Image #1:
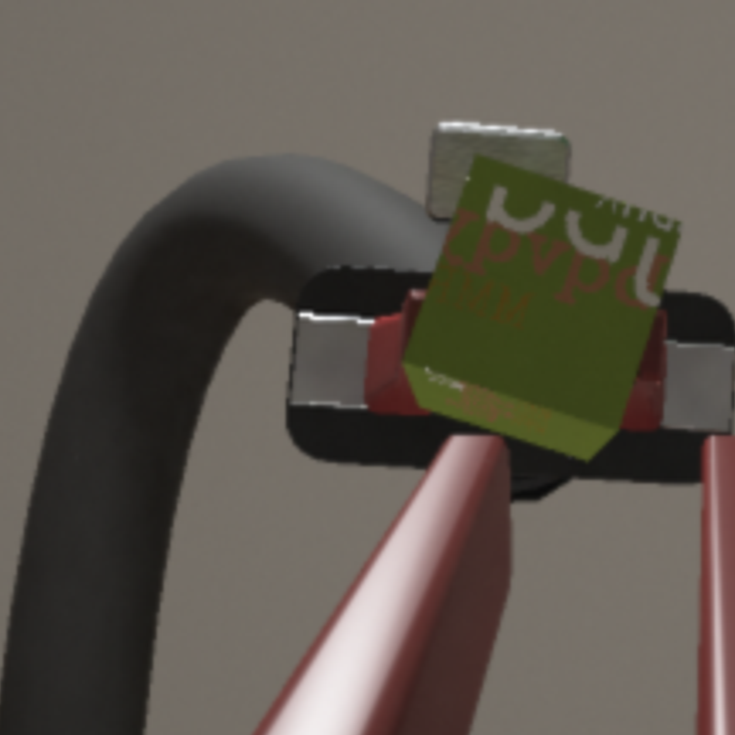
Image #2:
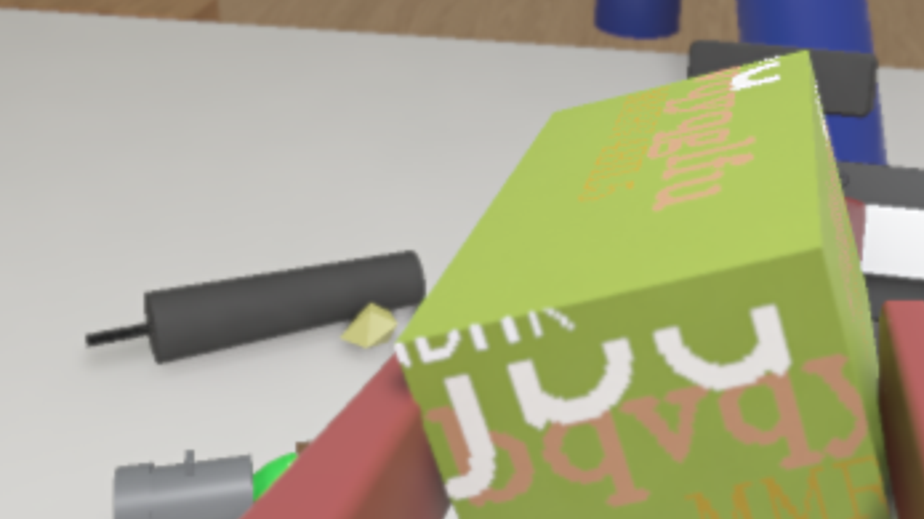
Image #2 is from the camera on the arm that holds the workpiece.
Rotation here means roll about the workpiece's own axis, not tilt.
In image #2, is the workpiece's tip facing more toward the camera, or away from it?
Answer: away
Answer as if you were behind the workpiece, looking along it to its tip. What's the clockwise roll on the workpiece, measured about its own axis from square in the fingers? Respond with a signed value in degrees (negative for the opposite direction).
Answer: -14
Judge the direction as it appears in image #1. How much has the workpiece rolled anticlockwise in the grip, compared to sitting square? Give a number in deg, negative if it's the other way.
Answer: -14
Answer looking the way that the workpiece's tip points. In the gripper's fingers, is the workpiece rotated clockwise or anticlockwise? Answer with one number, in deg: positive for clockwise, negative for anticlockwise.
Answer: -14
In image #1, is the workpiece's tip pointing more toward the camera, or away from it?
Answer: toward
